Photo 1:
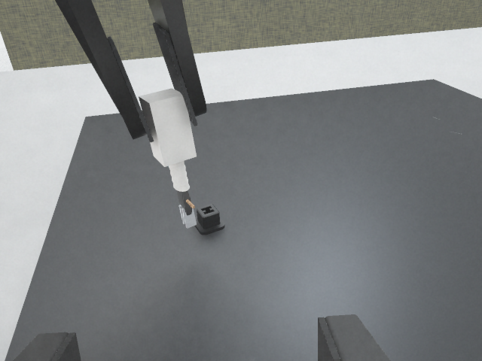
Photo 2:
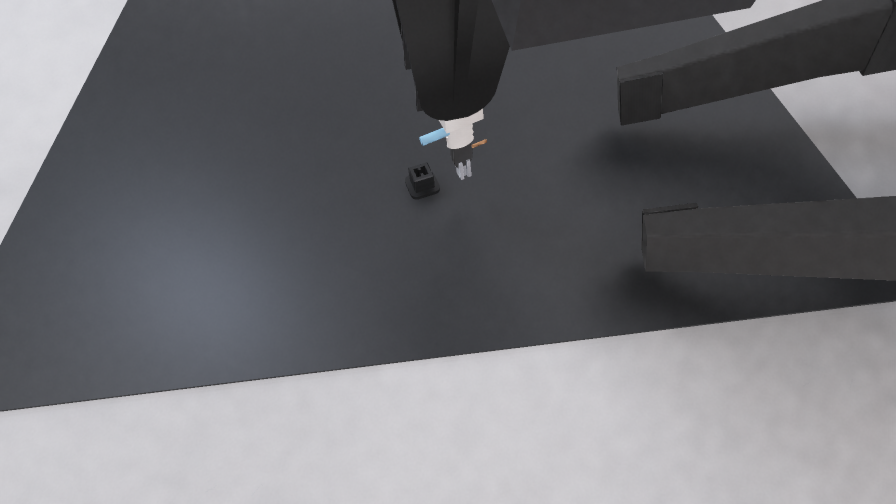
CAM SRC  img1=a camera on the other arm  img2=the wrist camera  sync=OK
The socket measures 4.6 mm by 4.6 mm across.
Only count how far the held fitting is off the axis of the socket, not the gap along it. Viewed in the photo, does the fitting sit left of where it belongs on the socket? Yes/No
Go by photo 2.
No
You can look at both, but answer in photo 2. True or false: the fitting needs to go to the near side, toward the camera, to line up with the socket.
False
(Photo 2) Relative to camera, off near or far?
Near
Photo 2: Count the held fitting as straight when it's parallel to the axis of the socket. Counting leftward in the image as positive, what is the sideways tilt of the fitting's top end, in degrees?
4.0°
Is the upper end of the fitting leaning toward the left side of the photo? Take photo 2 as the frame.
Yes
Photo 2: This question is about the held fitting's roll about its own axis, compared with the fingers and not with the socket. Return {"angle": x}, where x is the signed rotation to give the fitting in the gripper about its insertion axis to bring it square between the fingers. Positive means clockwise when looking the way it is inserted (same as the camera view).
{"angle": 10.1}
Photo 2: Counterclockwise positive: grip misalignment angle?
+10.1°
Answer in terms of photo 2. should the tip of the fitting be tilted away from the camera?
no
